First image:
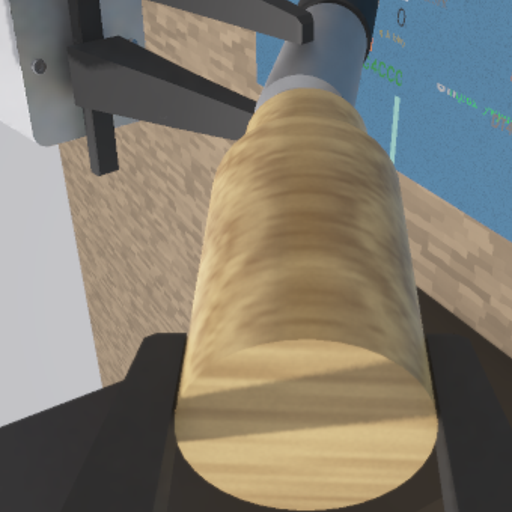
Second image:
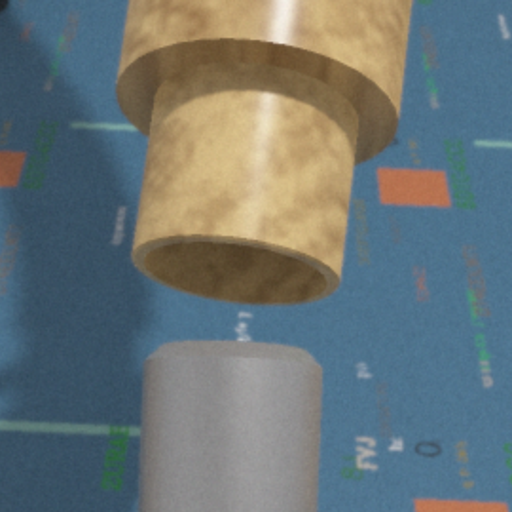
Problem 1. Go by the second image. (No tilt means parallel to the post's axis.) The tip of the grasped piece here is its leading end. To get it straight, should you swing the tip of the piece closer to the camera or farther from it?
farther
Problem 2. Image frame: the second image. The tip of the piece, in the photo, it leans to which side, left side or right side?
left
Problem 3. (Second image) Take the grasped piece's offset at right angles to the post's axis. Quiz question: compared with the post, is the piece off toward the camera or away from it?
Away from it
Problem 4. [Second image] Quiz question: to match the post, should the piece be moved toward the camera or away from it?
Toward it
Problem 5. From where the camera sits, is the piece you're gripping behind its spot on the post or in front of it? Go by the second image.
Behind
